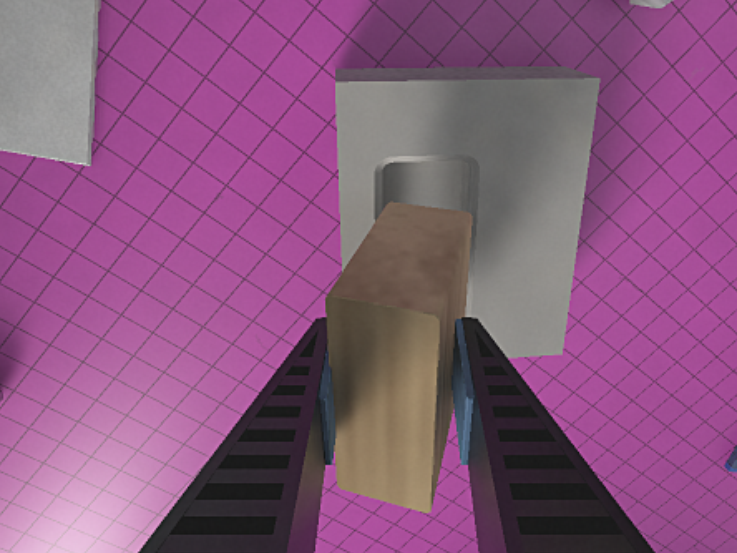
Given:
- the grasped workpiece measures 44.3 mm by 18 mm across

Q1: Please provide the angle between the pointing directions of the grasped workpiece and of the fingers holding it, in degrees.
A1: 16 deg
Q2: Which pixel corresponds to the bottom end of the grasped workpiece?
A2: (425, 295)
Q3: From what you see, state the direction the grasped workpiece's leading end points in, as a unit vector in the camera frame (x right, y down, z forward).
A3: [0.27, -0.39, 0.88]
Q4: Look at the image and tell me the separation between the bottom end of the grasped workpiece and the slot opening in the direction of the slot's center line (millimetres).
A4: 11.5 mm
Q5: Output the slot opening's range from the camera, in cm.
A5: 12.5 cm
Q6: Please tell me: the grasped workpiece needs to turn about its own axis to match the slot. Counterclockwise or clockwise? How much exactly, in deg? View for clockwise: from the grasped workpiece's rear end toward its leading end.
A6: 0 deg
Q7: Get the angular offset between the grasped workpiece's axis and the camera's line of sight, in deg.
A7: 38 deg
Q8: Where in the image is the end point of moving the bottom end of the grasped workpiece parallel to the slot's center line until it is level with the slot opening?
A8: (418, 268)
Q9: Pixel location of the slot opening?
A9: (425, 255)
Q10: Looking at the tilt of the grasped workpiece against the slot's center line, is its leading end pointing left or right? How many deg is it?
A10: Right, 22 deg
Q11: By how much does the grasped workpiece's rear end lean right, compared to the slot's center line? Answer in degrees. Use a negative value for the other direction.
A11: -22
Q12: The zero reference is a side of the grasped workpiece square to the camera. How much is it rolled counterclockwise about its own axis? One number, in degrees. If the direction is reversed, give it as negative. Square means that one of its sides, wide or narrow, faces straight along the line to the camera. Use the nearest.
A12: 15
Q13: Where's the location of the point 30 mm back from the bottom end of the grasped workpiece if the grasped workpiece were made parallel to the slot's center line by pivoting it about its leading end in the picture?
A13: (454, 394)
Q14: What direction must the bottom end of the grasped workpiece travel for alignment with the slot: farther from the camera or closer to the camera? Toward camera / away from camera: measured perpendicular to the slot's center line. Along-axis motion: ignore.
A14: Closer
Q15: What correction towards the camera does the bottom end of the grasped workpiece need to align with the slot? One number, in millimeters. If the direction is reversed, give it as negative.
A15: 2.9
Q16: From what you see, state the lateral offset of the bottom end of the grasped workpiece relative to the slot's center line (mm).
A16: 3.9 mm
